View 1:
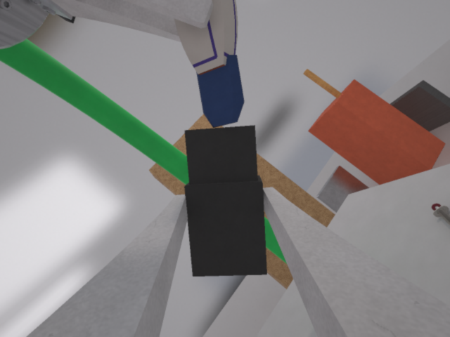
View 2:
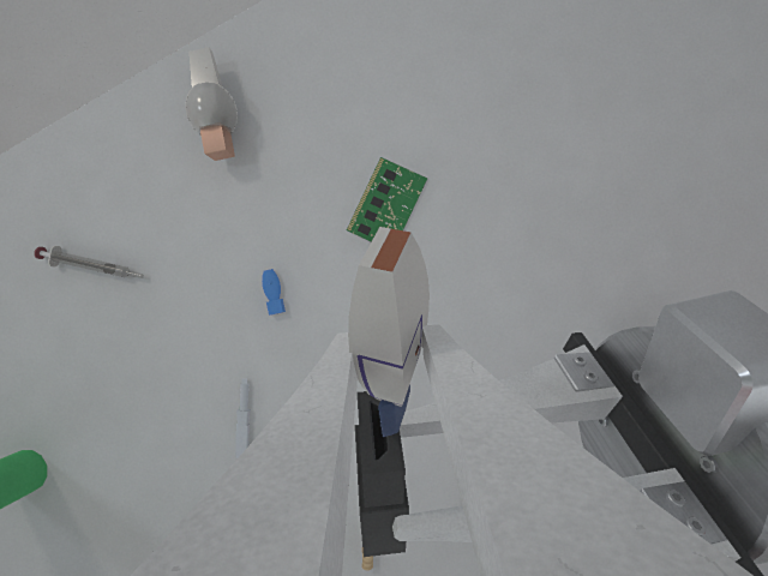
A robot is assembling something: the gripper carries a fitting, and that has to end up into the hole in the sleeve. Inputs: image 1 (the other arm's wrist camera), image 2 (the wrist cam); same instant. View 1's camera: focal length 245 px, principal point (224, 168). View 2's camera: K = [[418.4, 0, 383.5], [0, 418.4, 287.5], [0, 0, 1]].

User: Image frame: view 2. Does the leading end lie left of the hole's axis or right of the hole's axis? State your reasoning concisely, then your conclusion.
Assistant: Leading end at (399, 419), hole at (379, 428)
Gap along the axis ≈ 0.8 mm
Pushed straight in, it lands at (399, 420)
Its miss has a component of 19.8 px right
Scale that way ≈ 3.69 px/mm
Offset = 19.8 / 3.69 = 5.4 mm
So: Right
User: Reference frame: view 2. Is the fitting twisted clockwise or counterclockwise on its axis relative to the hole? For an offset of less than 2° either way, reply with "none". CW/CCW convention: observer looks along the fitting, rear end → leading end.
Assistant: Clockwise
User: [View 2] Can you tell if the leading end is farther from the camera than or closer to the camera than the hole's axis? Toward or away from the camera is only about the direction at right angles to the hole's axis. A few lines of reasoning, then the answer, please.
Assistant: View 2: leading end at (399, 419), hole at (379, 428)
View 1: leading end at (223, 125), hole at (220, 128)
Let g be the gap along the axis, d the offset away from view 2's camera, and s the offset to the right in view 2
s ≈ 5.4 mm
In view 2 it looks 2.2 mm out along the axis: 0.52 g + 0.86 d - 0.04 s = 2.2
In view 1 it looks 1.0 mm out along the axis: 1.0 g + 0.01 d + 0.03 s = 1.0
Solving: g = 0.8 mm, d = 2.3 mm
So: Farther
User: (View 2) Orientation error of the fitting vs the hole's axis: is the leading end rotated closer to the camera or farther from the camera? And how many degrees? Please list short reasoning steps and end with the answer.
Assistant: If it were straight, the fitting would be seen about 32° from end-on
It's seen about 26° from end-on
Its rear end leans 32 - 26 = 6° closer to the camera, so its leading end points farther from the camera
So: Farther, 6°
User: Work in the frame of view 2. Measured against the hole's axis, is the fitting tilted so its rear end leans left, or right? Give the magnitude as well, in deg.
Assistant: Left, 3°
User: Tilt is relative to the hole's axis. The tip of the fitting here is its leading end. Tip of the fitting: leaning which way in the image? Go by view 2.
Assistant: Right
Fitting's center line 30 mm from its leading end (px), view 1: (209, 36)
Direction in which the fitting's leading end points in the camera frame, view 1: [0.16, 0.99, 0.05]
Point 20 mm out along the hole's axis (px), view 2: (378, 382)
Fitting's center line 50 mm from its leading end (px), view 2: (389, 296)
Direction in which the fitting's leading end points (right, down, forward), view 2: [0.06, 0.68, 0.73]
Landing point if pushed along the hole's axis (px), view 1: (224, 127)
